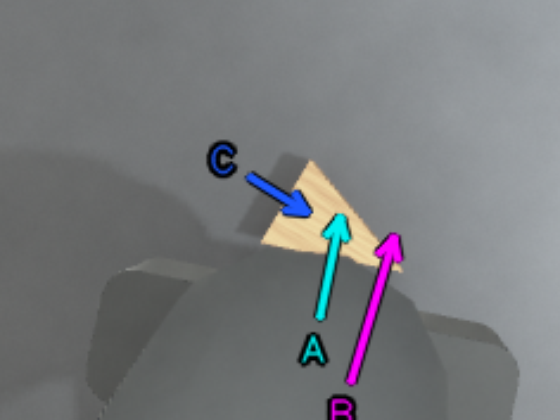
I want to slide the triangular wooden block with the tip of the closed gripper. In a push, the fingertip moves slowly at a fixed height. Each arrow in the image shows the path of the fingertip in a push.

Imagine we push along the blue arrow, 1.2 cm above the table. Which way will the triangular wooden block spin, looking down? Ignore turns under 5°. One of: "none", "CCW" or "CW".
none
